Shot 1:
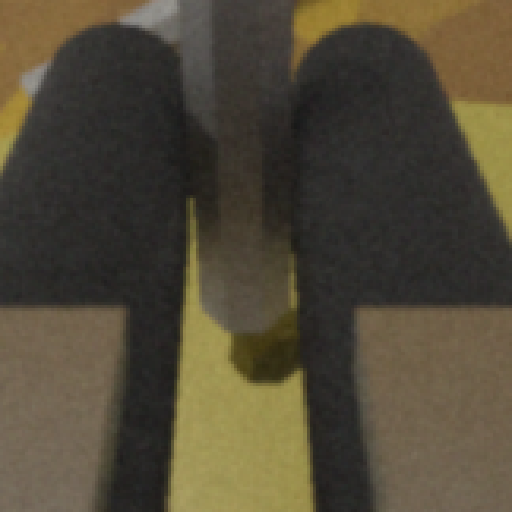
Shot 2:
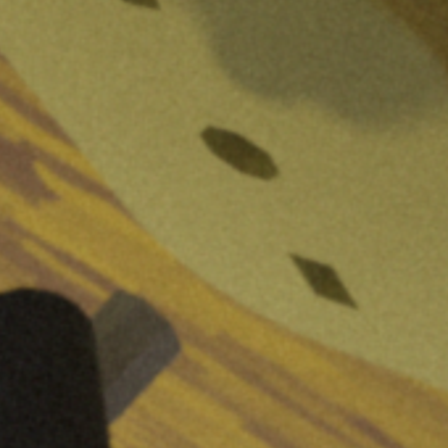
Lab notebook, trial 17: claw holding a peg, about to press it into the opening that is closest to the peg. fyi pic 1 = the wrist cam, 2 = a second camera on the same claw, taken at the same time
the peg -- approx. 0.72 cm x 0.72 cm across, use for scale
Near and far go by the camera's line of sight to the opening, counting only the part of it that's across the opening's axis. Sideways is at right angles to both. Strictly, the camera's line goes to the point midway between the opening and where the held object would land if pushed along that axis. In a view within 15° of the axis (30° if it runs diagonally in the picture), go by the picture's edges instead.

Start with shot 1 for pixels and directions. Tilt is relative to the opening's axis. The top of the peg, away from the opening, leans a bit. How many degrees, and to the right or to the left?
13° to the right

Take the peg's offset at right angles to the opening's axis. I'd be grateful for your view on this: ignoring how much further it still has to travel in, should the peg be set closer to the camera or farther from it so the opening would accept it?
farther

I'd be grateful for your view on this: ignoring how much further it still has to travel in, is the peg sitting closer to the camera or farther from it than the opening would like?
closer

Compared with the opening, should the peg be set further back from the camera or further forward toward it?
Further back
